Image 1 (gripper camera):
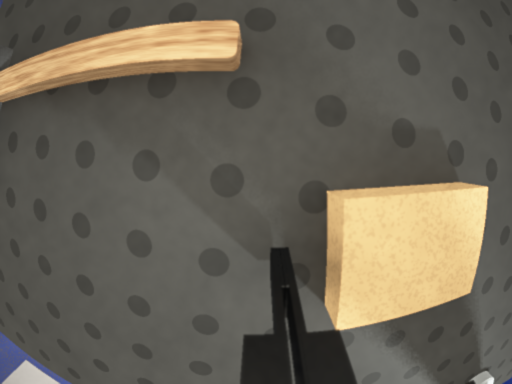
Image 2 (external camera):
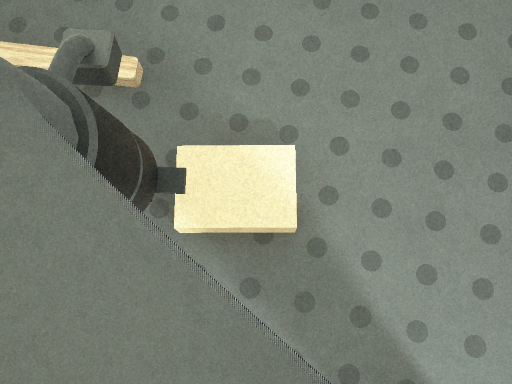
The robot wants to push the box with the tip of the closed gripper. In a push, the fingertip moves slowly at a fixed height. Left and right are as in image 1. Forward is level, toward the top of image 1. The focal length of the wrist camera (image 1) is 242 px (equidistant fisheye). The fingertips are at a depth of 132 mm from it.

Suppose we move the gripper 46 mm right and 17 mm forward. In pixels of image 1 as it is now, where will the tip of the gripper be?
(358, 231)

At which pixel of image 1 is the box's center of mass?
(413, 249)

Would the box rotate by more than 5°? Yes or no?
Yes
